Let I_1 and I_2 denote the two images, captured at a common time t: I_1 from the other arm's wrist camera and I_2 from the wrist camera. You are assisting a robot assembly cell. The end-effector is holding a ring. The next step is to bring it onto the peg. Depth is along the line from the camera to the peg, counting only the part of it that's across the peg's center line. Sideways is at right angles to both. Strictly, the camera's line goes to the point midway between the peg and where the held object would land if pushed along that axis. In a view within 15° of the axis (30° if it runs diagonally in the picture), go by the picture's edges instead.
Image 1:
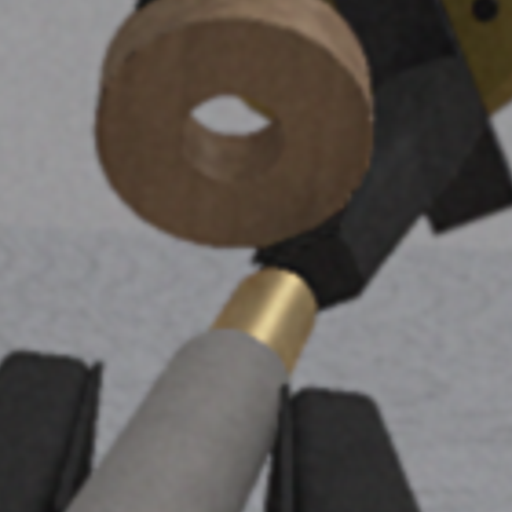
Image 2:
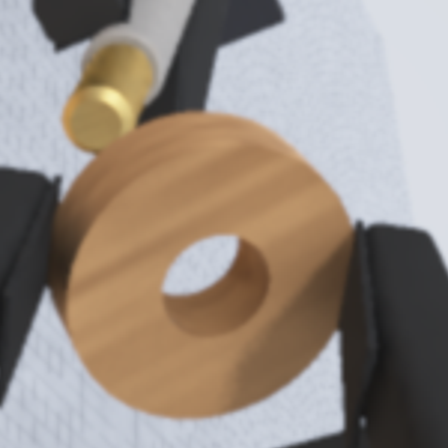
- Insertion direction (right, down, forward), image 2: [0.04, -0.34, 0.94]
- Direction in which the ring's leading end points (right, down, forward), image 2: [-0.35, -0.39, 0.85]
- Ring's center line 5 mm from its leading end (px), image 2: (202, 267)
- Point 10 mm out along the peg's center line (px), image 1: (292, 277)
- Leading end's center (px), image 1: (233, 140)
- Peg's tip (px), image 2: (96, 124)
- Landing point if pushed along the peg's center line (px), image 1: (185, 194)
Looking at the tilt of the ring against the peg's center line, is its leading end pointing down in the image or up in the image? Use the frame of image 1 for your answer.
Down
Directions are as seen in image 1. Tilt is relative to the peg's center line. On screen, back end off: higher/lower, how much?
Higher, 21°
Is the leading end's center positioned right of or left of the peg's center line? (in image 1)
Left
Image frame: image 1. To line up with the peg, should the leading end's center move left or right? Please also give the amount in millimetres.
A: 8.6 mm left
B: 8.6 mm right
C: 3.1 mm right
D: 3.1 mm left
B
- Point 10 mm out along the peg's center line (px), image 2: (82, 152)
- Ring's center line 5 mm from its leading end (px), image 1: (234, 114)
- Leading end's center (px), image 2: (187, 246)
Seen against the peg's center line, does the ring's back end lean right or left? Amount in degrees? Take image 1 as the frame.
Left, 10°
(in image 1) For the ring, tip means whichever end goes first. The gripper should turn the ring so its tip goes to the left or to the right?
So the tip goes to the left.
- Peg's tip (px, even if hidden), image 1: (275, 307)
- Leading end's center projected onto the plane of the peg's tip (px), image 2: (205, 170)
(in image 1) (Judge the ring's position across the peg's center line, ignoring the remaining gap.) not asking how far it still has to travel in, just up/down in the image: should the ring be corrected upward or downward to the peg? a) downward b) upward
a
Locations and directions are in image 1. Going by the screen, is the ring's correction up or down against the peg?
The correction is down on the screen.
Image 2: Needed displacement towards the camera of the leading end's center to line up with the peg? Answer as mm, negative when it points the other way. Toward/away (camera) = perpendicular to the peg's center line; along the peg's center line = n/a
0.8
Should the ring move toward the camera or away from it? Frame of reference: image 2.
toward
